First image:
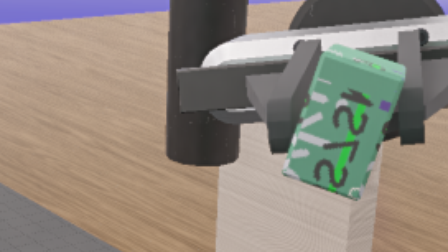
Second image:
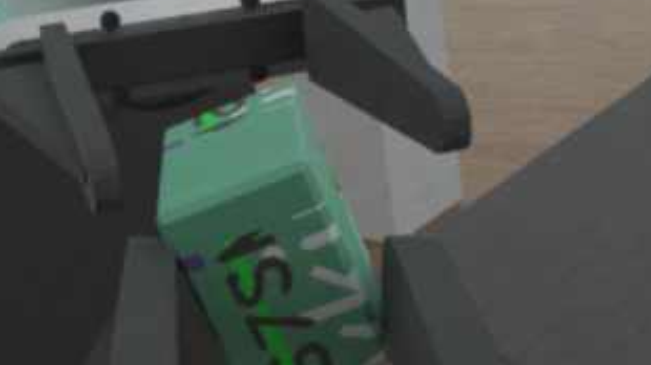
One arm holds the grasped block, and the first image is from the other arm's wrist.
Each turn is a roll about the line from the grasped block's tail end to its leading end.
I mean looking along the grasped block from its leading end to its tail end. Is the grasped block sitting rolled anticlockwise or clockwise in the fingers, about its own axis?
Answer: clockwise
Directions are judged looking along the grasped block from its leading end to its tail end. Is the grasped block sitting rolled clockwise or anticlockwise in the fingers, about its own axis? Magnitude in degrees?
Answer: 23° clockwise
